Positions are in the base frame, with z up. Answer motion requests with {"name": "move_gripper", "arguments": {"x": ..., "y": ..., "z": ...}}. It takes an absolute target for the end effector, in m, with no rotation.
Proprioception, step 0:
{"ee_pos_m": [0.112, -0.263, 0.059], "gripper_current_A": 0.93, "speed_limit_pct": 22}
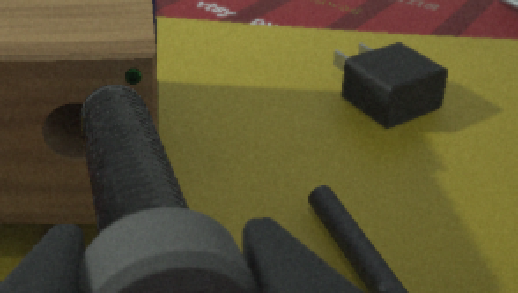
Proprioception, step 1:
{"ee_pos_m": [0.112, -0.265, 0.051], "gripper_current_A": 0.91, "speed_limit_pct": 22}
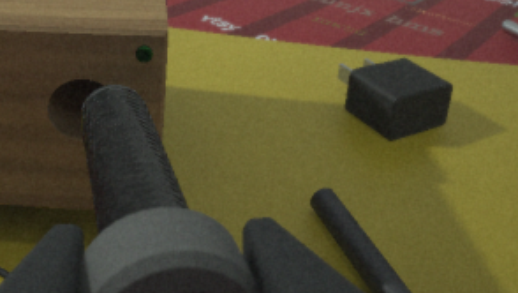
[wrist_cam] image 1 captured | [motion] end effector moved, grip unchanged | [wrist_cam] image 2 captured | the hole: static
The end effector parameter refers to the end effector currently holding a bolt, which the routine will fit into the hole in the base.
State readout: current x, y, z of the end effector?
[0.112, -0.265, 0.051]
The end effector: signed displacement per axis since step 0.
[0.000, -0.002, -0.008]
